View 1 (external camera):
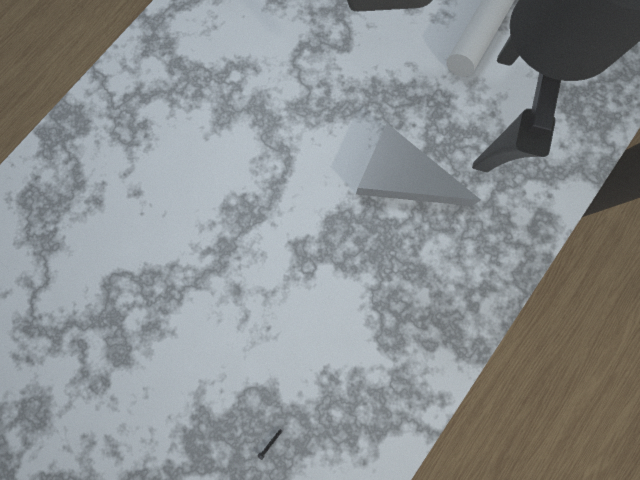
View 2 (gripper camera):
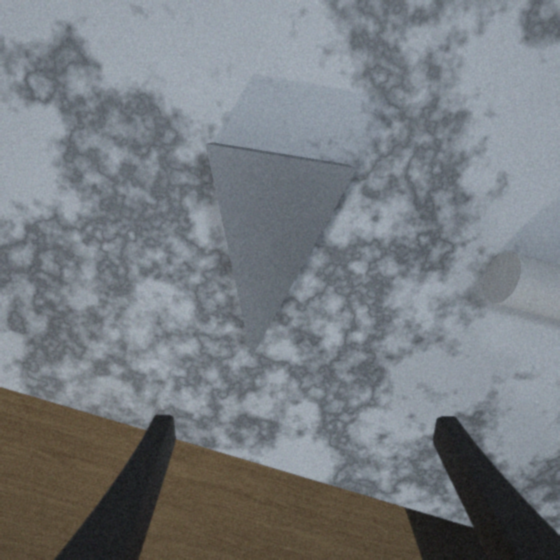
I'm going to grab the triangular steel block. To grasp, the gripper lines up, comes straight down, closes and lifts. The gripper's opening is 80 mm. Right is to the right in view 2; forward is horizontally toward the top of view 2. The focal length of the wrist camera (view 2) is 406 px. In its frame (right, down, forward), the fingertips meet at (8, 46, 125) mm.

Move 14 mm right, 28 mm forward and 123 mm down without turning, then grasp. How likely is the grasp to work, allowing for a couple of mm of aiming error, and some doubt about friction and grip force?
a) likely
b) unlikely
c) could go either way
b

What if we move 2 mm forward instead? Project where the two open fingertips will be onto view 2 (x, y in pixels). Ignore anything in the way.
(175, 421) and (436, 422)

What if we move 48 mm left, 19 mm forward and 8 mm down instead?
(18, 359) and (278, 360)
